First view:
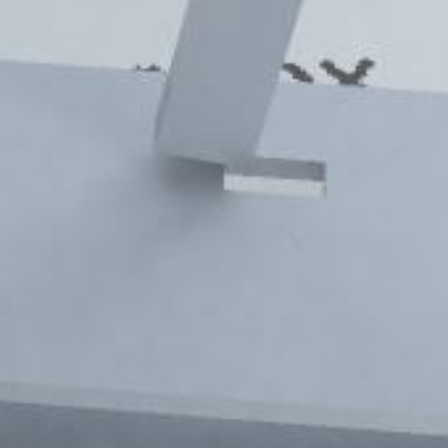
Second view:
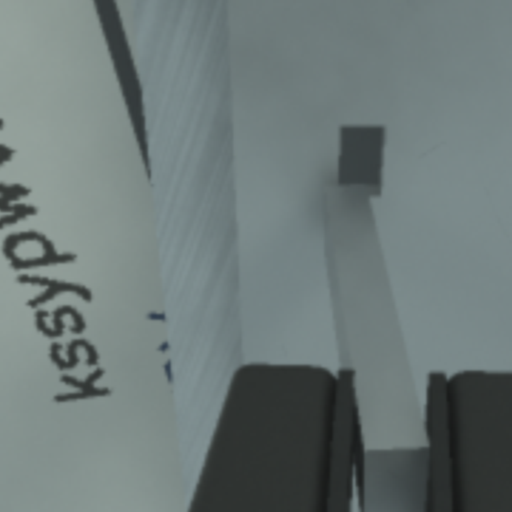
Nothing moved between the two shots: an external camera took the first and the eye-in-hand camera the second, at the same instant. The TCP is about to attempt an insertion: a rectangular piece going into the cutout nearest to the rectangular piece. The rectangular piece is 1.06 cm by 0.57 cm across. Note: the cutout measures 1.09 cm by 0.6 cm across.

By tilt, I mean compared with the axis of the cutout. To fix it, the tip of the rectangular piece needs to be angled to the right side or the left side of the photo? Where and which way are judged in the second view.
It needs to be angled to the right side.

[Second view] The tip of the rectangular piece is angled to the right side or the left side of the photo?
It is angled to the left side.

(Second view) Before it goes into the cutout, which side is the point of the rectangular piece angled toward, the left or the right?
It's angled toward the left.

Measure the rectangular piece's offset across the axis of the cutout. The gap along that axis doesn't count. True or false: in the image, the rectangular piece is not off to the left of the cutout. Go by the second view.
False

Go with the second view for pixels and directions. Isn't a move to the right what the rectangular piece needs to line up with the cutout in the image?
Yes

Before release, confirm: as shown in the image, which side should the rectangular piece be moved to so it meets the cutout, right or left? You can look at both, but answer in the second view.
Right

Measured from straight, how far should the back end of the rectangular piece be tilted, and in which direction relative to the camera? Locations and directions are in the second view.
9.2°, away from the camera

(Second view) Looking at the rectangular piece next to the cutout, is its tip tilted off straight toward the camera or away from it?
Its tip is tilted off away from the camera.

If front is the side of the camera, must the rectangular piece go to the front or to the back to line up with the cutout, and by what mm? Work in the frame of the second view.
To the front, 7.6 mm.
